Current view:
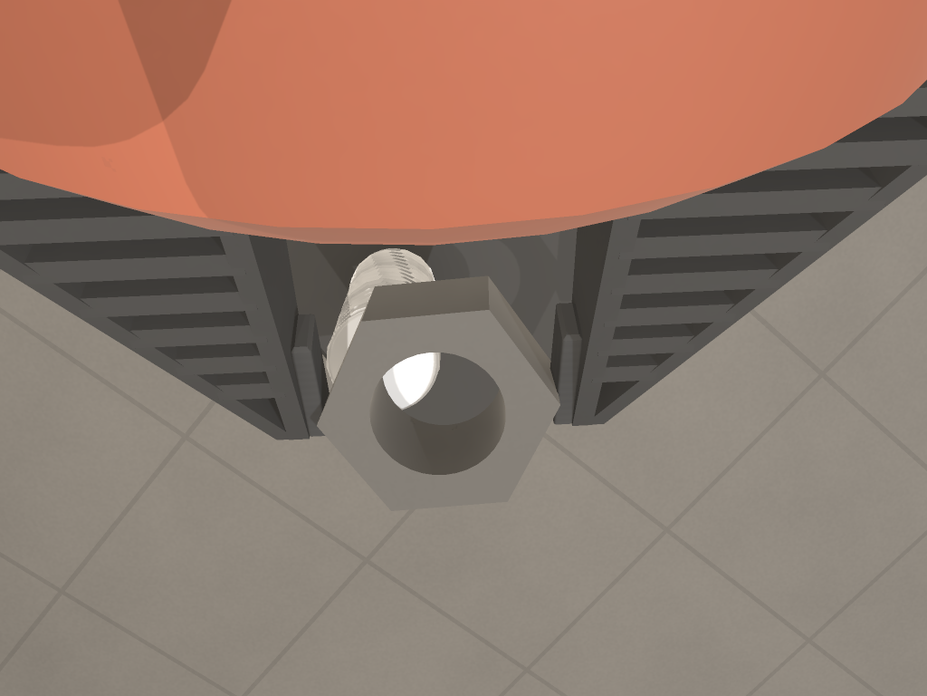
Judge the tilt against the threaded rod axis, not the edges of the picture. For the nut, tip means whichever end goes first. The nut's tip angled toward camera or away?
toward
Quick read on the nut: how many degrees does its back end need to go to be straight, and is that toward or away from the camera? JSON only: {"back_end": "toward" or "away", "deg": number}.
{"back_end": "toward", "deg": 4}
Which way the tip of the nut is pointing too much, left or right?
It points too much to the right.
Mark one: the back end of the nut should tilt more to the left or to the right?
right
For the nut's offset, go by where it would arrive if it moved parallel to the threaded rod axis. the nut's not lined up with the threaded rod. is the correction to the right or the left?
to the left
